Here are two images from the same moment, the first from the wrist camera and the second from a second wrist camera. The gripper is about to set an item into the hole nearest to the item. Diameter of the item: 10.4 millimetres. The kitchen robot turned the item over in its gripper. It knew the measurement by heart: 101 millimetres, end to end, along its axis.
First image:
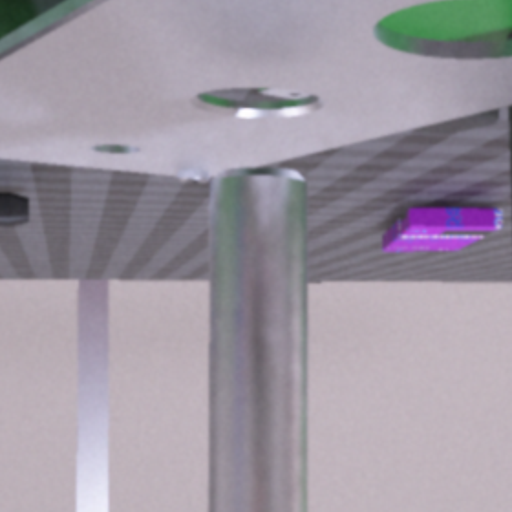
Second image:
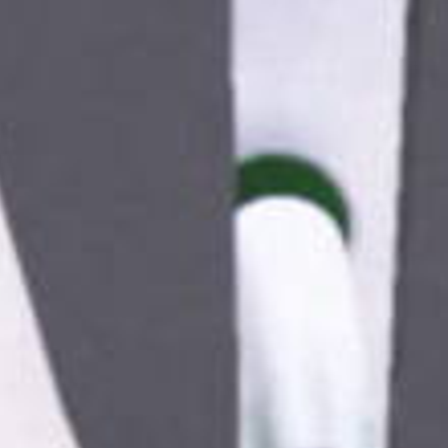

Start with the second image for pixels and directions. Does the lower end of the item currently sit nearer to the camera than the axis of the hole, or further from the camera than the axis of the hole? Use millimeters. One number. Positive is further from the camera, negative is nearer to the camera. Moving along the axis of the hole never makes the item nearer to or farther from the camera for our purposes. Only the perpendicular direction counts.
-1
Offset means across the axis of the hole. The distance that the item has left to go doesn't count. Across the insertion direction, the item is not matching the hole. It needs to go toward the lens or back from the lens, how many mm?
Back from the lens, 1 mm.
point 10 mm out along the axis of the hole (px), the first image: (258, 194)
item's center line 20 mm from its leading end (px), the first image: (258, 361)
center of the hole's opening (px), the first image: (258, 103)
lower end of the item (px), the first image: (259, 173)
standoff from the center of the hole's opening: 8 mm
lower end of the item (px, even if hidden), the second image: (278, 255)
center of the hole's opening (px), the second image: (273, 233)
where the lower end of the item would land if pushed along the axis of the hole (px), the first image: (259, 100)
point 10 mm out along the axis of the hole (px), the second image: (279, 281)
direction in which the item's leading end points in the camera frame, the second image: [-0.03, -0.57, 0.82]
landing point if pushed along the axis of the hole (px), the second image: (273, 218)
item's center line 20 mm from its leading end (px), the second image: (291, 361)
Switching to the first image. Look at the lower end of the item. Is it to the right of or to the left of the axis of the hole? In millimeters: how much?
0 mm
